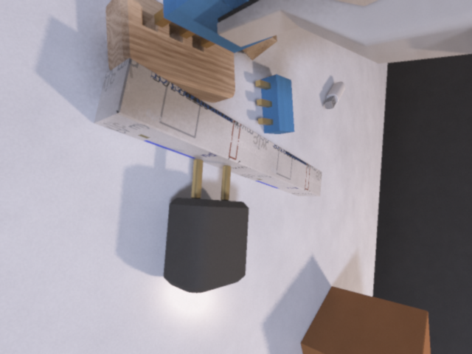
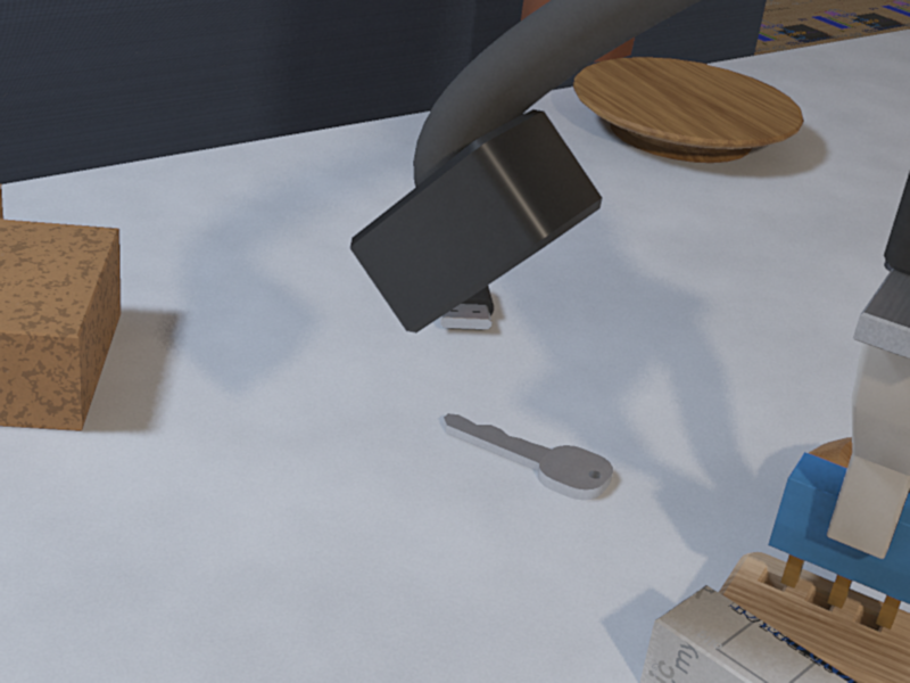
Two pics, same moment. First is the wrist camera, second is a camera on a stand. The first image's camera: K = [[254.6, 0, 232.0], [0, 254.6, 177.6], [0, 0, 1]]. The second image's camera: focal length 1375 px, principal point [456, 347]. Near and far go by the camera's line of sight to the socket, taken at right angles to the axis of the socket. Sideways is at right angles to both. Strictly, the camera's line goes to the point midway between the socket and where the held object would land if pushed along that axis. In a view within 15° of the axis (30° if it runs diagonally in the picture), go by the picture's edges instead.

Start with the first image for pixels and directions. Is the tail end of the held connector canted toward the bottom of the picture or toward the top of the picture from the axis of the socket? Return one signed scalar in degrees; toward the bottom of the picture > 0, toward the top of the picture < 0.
1
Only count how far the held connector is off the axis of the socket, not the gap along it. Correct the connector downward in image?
No
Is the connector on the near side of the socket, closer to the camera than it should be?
No
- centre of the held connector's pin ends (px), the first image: [183, 33]
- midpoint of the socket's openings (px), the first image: [175, 31]
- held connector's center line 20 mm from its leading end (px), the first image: [216, 13]
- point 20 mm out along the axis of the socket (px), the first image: [208, 9]
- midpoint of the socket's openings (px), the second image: [821, 598]
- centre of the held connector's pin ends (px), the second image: [836, 601]
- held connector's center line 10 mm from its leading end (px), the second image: [847, 570]
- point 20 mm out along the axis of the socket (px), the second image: [842, 533]
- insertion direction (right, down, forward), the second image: [-0.11, 0.86, 0.50]
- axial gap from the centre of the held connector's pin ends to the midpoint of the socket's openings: 0.4 mm
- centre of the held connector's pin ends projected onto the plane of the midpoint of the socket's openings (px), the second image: [836, 603]
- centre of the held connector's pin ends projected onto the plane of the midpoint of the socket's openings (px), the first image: [182, 33]
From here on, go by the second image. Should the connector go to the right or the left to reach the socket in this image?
The left
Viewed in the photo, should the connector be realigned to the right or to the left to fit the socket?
Left
